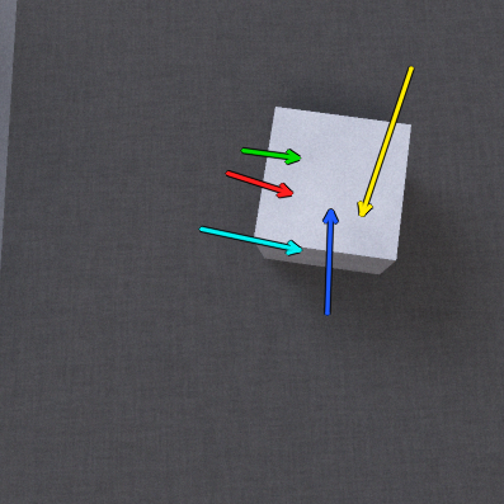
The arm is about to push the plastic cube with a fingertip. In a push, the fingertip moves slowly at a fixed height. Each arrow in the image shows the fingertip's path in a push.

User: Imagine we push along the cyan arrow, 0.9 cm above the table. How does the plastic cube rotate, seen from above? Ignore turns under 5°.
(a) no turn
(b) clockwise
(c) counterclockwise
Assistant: c
